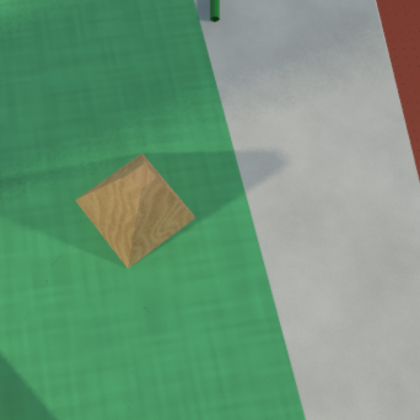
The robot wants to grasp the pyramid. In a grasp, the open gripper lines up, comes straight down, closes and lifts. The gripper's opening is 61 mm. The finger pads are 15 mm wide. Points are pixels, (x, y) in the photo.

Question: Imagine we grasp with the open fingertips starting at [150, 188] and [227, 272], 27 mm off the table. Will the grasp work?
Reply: No.
